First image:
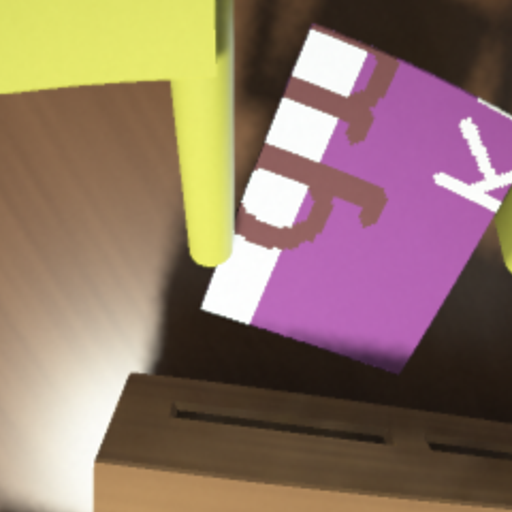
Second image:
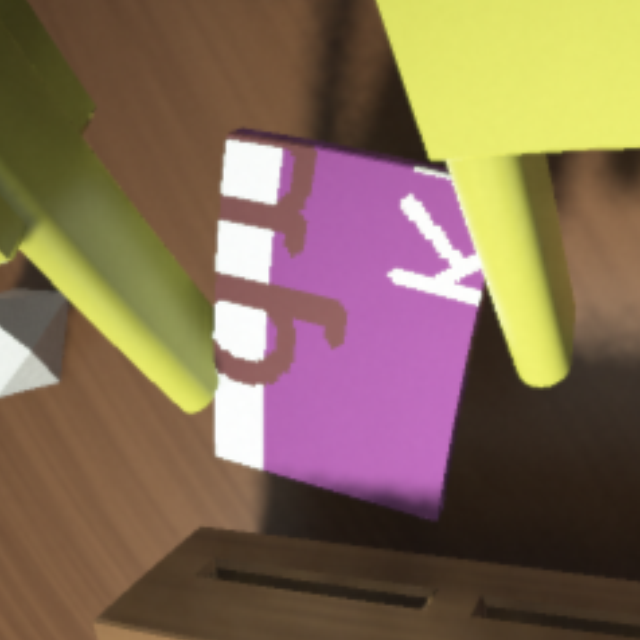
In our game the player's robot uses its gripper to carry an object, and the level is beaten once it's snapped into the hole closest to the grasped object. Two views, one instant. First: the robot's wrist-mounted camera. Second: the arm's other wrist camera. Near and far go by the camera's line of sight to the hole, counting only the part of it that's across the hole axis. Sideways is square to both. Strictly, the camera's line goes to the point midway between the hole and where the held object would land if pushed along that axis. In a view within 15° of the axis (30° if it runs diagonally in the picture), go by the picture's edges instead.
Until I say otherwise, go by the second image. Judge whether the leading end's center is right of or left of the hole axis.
right
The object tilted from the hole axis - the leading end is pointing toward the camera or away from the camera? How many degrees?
away, 16.1 deg
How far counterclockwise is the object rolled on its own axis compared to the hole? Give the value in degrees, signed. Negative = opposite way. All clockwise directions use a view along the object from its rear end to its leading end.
0.7
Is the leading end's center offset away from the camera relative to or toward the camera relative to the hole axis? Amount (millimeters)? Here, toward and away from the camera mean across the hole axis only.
away, 2.8 mm
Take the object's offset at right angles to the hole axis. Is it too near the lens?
No
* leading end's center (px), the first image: (303, 338)
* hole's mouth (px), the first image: (284, 423)
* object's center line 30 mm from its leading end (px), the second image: (359, 176)
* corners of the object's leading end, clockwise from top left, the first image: (203, 300), (395, 365), (397, 375), (201, 309)
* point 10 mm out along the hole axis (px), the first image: (300, 341)
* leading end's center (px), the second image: (325, 482)
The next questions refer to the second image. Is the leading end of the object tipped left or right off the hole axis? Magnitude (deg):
left, 4.9 deg
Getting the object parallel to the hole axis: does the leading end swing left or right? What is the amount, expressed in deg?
right, 4.9 deg
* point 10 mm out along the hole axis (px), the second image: (300, 487)
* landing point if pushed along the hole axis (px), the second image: (331, 566)
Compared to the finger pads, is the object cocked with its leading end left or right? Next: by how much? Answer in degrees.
left, 19.2 deg
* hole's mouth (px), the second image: (309, 582)
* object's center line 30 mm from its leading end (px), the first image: (424, 92)
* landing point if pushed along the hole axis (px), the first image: (289, 409)
